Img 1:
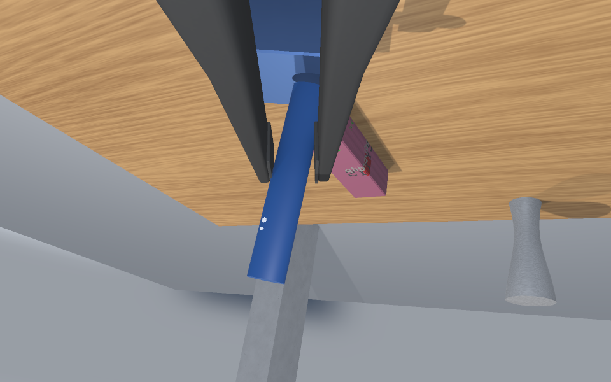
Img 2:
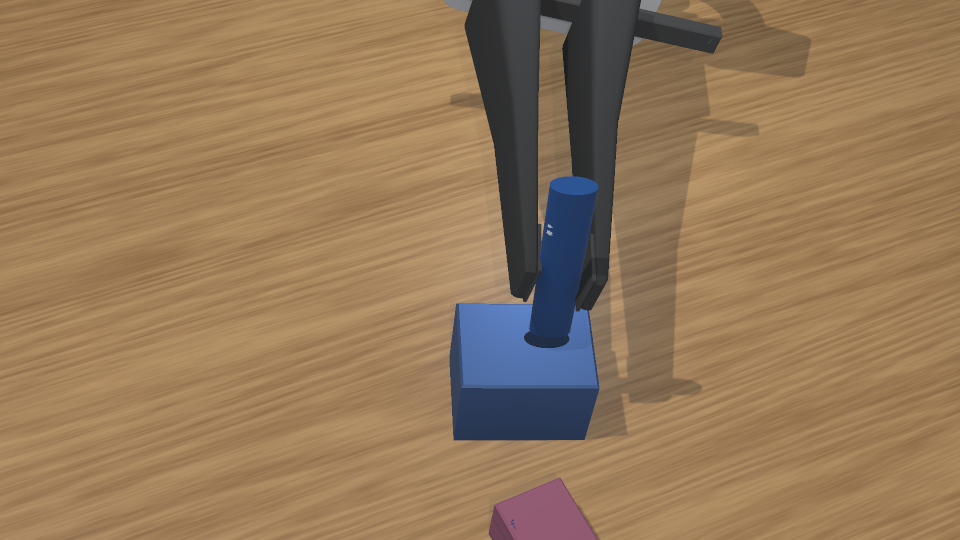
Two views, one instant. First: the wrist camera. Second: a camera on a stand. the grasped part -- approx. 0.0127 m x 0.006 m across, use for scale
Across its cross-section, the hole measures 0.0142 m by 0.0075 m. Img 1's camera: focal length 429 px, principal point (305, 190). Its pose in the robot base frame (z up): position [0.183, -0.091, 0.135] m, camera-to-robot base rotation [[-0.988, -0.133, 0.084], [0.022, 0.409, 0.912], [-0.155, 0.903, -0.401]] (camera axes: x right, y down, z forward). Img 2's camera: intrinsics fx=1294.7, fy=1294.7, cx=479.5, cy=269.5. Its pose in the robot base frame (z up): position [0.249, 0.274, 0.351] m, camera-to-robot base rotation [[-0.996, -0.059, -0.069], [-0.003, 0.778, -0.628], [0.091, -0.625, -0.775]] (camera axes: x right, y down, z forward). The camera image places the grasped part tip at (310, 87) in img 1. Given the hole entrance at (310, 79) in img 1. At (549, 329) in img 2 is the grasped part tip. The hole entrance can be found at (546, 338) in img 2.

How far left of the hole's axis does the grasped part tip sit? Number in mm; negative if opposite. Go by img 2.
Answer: 0
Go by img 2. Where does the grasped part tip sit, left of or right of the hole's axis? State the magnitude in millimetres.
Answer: 0 mm
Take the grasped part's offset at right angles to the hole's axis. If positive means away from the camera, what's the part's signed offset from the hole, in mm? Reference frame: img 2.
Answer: +1 mm
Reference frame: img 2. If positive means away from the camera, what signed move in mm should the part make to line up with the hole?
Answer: -1 mm
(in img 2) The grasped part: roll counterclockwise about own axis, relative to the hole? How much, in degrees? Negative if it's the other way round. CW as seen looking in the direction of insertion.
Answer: -4
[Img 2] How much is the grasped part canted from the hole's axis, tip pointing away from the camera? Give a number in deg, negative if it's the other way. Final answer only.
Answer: 6
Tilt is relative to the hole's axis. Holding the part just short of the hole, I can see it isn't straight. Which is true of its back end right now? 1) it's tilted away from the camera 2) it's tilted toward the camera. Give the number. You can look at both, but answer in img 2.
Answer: 2
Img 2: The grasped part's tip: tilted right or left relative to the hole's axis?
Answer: right
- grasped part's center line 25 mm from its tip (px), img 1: (296, 146)
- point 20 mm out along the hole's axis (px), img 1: (302, 123)
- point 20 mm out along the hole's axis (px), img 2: (555, 298)
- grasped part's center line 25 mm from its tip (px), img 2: (557, 285)
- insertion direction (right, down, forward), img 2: [-0.09, 0.63, 0.78]
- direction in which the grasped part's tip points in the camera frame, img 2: [-0.04, 0.55, 0.83]
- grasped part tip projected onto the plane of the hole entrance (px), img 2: (548, 336)
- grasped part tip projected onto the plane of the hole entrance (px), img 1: (311, 78)
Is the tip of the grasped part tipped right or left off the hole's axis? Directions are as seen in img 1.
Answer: right
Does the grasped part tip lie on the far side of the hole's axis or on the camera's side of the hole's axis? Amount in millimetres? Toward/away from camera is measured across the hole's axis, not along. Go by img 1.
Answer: 1 mm to the camera's side
